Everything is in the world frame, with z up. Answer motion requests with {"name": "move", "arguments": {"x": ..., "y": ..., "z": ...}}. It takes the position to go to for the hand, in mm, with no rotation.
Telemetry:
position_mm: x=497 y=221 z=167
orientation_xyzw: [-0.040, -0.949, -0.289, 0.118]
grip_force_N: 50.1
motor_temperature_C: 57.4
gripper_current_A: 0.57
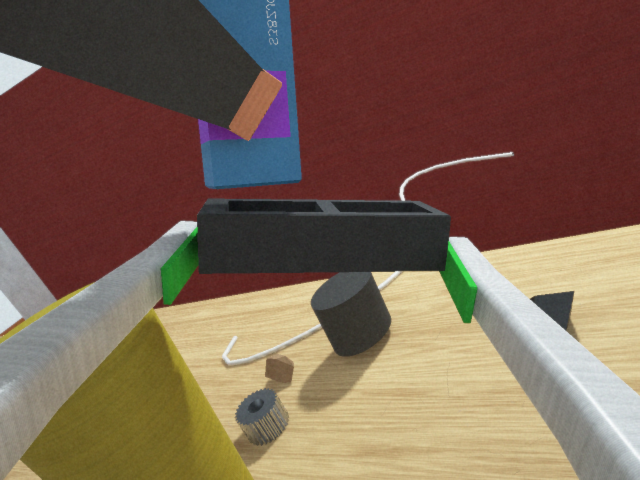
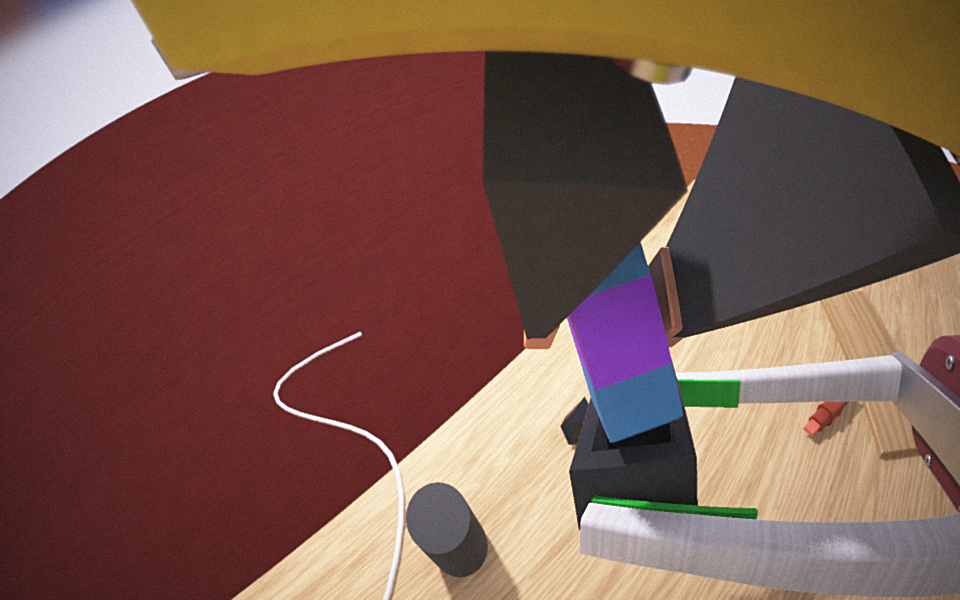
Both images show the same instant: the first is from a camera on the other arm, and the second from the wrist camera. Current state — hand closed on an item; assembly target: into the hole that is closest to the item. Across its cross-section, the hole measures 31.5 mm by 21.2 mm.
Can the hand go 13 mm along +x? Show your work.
Now at x=497 y=221 z=167
Move by x=13 y=0 z=0
x: 497 + 13 = 510
y: 221 + 0 = 221
z: 167 + 0 = 167
So: {"name": "move", "arguments": {"x": 510, "y": 221, "z": 167}}
